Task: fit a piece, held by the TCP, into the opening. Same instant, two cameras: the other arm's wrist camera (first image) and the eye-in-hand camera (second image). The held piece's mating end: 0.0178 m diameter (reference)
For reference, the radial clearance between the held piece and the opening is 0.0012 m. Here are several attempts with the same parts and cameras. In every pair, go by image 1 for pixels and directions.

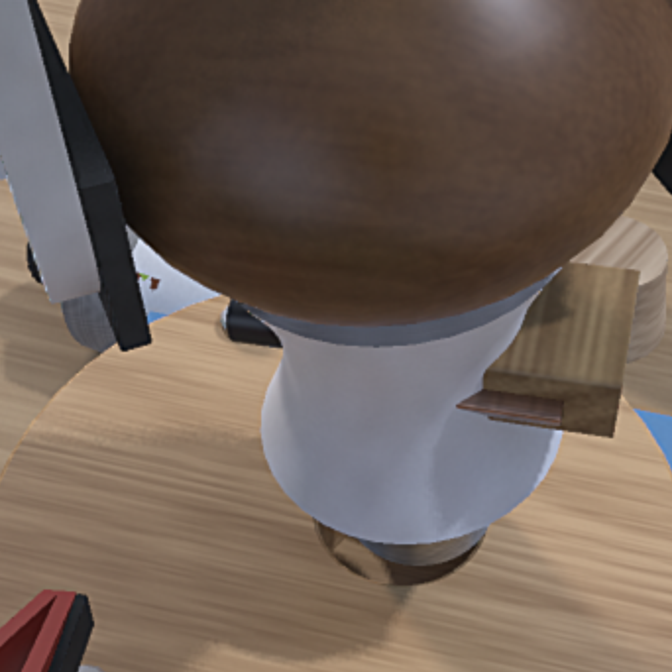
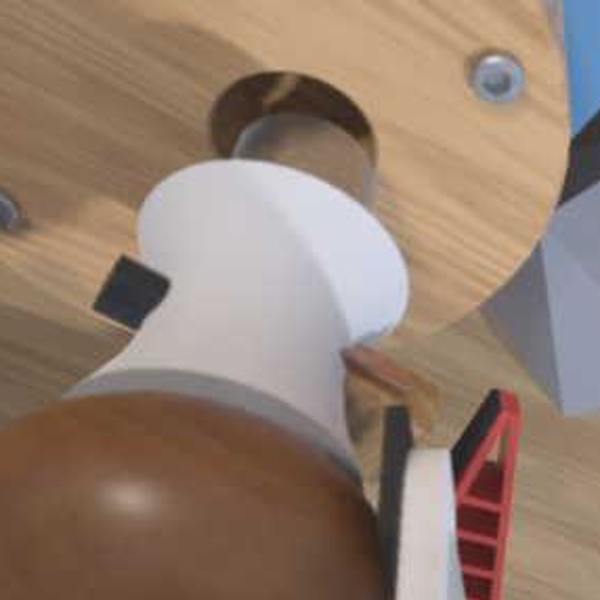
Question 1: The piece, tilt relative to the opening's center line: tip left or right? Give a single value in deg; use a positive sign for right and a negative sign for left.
6

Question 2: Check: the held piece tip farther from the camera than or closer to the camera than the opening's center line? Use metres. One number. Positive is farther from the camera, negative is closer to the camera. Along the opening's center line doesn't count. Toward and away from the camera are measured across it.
-0.0006

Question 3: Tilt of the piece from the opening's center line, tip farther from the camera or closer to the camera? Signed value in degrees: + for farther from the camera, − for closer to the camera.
3

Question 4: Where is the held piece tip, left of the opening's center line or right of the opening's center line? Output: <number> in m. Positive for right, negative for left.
0.0023

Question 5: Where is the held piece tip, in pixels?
(420, 502)

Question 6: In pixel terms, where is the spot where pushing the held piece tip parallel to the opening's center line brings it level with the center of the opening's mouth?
(419, 515)

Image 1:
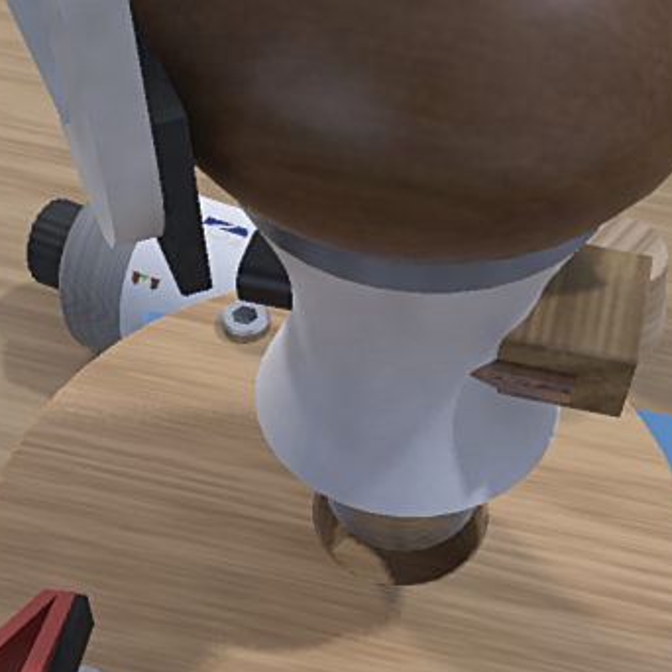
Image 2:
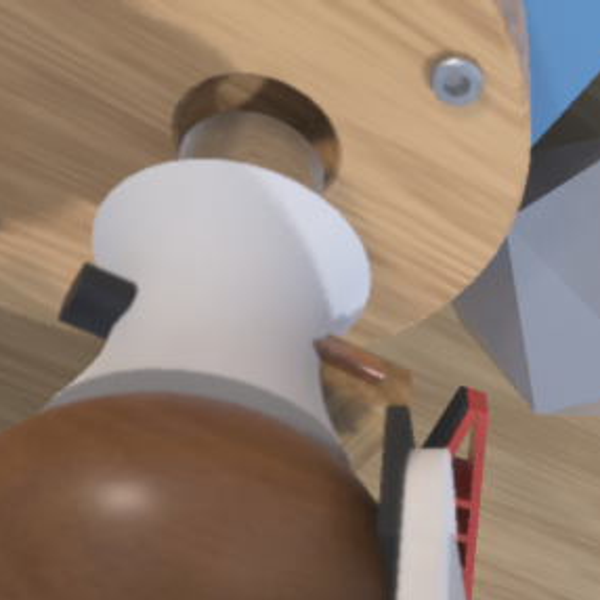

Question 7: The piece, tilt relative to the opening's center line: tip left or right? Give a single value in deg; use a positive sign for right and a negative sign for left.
0

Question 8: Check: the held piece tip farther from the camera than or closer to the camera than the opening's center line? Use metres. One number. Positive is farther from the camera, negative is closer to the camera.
0.0000

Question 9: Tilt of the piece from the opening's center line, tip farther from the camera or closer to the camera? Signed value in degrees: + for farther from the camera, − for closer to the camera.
0

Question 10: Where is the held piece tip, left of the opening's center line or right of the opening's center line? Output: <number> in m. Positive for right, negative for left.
0.0000

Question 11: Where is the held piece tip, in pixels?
(402, 489)

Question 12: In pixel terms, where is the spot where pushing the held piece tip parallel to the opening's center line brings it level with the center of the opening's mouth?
(400, 510)
